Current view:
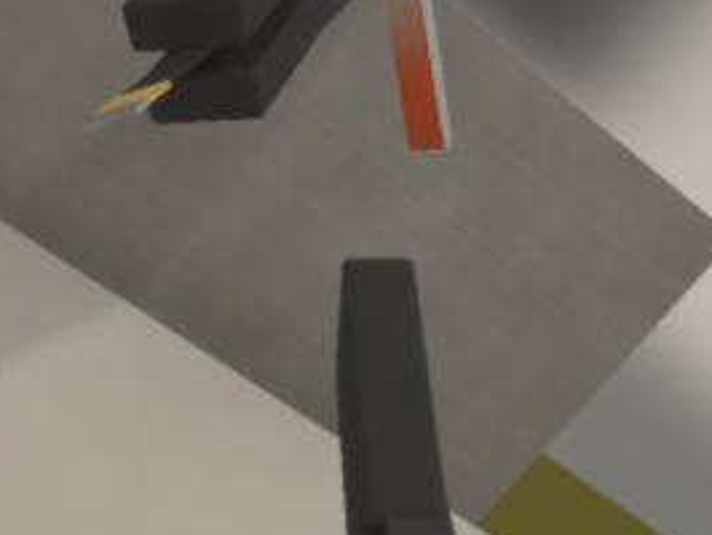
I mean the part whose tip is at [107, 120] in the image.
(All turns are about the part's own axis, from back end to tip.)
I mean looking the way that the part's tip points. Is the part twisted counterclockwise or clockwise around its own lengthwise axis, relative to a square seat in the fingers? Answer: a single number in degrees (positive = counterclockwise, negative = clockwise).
-12.8
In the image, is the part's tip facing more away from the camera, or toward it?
Toward
